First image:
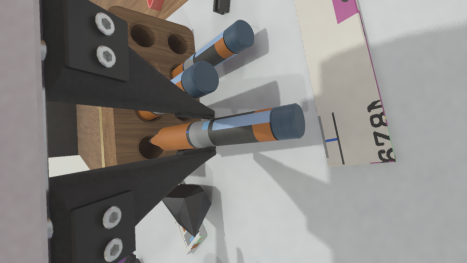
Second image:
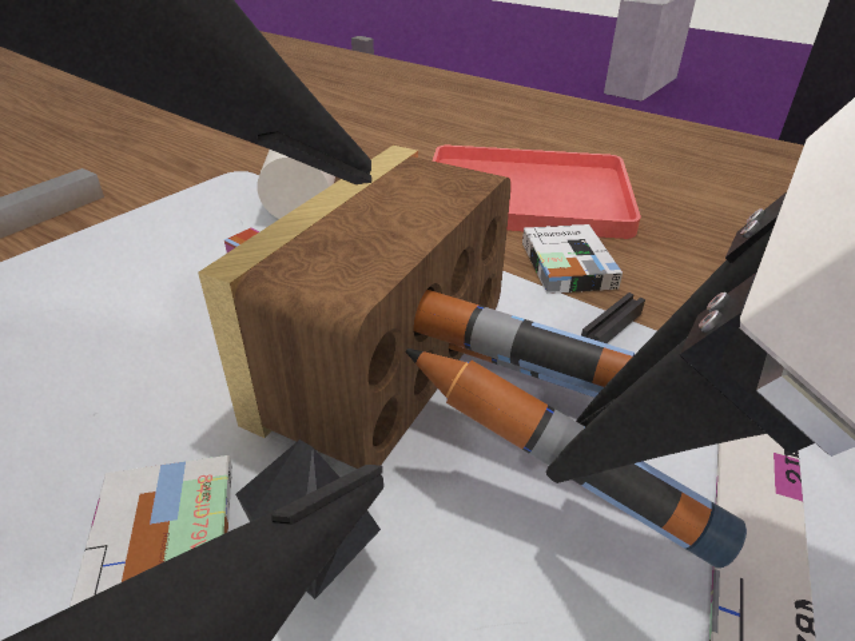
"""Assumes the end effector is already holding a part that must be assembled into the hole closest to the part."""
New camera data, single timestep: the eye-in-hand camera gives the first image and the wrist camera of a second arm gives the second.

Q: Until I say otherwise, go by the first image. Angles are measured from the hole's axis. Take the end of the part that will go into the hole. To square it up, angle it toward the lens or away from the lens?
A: Away from the lens
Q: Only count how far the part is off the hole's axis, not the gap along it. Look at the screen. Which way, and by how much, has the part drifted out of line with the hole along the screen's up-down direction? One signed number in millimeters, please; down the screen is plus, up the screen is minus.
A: -5.0 mm
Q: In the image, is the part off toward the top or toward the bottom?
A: Top
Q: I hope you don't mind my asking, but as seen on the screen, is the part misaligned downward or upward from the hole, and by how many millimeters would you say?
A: Upward, 5.0 mm
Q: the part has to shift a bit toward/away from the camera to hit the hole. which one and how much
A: away, 3.2 mm
